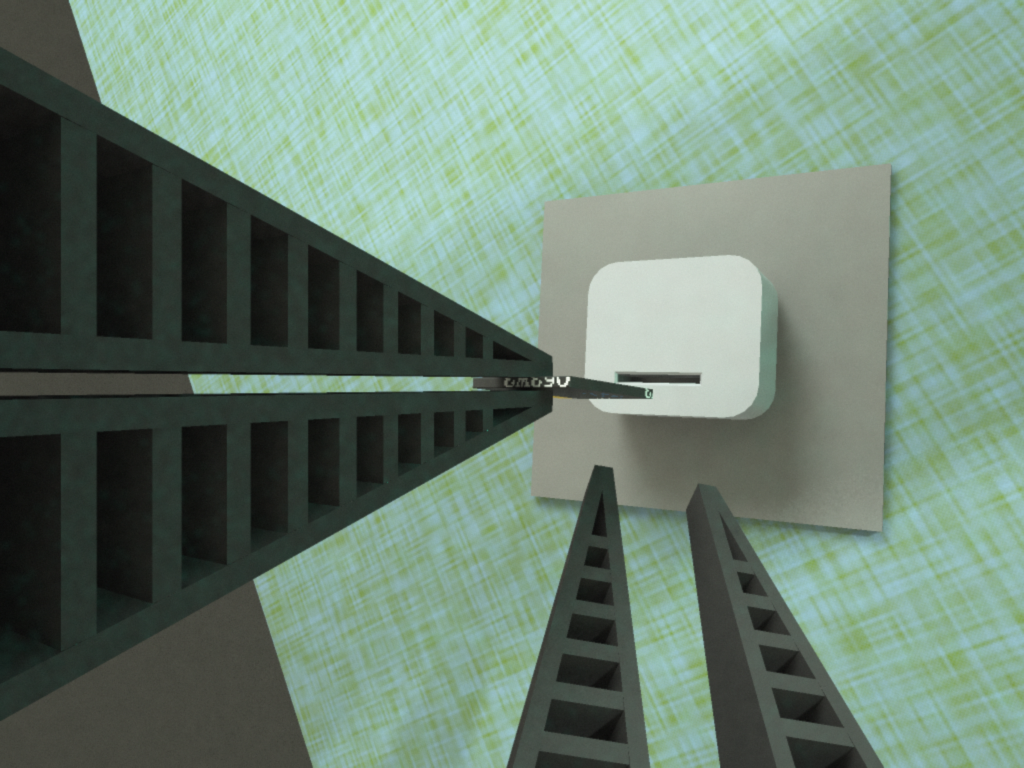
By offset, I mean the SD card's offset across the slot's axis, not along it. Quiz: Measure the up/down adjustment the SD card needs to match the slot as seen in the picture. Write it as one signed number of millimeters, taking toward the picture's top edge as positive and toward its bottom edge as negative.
+6.3 mm
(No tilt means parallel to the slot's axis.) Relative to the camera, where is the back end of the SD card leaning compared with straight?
Away from the camera
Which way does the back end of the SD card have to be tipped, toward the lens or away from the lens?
Toward the lens
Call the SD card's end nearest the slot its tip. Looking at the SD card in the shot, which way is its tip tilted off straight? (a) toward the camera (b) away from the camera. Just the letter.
a
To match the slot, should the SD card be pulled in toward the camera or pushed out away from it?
Pushed out
